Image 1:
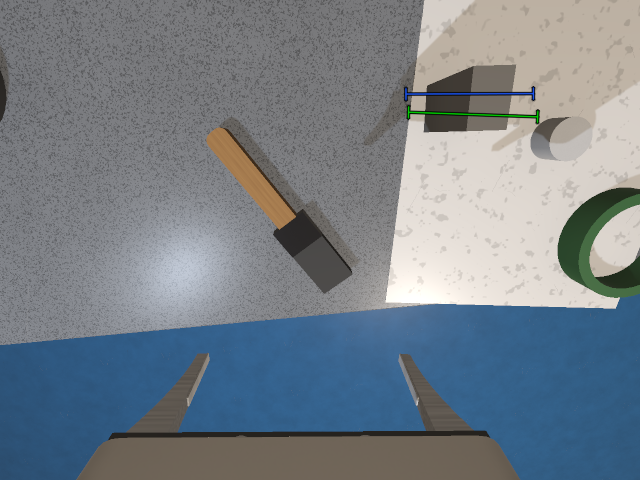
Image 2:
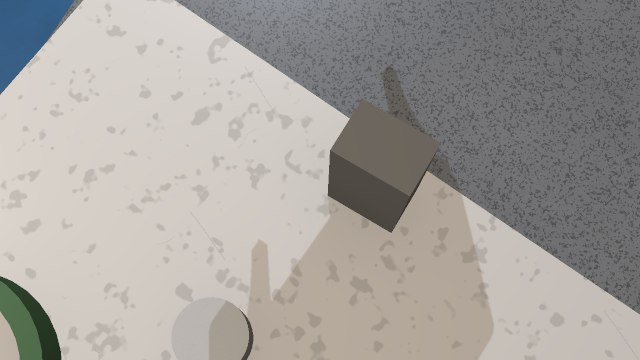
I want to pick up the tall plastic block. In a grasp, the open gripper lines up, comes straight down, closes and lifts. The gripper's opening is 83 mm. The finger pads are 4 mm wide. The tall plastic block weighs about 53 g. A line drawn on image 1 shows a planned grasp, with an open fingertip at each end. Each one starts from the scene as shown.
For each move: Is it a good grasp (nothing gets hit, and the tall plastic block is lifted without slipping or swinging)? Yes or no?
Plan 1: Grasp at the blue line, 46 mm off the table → Yes
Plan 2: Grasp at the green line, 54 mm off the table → Yes
